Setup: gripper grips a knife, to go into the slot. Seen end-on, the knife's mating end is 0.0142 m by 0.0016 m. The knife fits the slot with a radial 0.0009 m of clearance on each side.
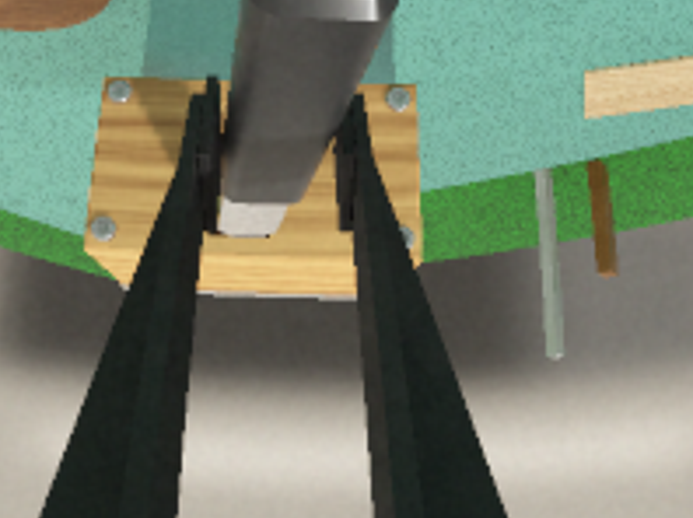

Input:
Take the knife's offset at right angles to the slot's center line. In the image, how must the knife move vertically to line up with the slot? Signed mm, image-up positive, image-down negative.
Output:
+2.8 mm
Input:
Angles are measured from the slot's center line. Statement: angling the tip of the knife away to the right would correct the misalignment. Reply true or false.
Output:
true
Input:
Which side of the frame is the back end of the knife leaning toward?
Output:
Right
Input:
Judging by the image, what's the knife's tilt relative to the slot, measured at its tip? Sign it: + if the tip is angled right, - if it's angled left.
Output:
-7°
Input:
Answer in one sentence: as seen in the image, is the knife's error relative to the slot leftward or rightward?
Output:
Its error is rightward.
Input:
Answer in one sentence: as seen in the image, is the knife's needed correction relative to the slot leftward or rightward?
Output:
Its needed correction is leftward.
